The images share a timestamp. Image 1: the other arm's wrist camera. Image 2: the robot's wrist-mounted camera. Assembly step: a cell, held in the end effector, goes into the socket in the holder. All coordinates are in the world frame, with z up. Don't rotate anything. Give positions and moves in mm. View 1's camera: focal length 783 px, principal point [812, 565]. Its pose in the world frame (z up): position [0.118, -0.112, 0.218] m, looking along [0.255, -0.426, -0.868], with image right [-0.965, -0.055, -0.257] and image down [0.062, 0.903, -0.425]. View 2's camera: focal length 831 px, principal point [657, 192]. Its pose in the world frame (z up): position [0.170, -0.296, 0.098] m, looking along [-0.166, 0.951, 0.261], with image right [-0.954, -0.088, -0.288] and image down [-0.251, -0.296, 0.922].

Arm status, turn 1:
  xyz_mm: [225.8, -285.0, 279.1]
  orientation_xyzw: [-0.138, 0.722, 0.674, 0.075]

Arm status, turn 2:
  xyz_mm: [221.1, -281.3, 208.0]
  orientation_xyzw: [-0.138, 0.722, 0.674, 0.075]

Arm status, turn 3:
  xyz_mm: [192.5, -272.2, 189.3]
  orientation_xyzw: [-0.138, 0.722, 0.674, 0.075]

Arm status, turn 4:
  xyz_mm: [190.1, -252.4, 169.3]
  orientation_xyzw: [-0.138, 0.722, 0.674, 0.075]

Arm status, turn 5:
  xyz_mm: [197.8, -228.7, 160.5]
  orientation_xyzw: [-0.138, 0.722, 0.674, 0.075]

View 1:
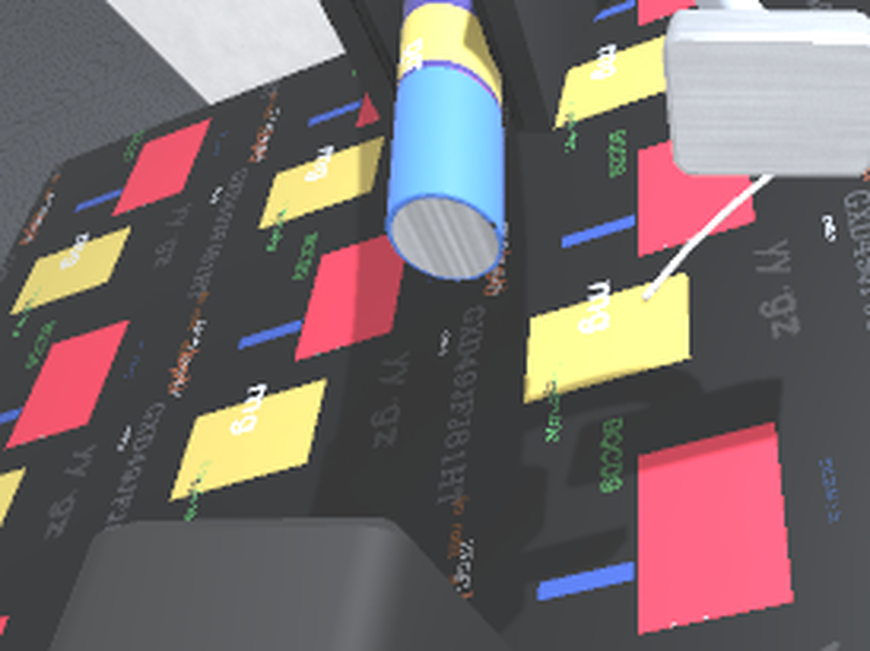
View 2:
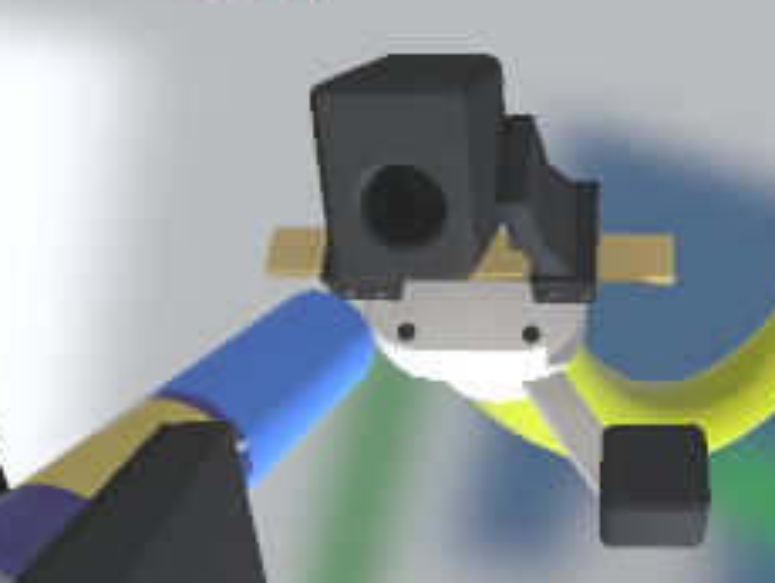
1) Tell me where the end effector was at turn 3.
[192.5, -272.2, 189.3]
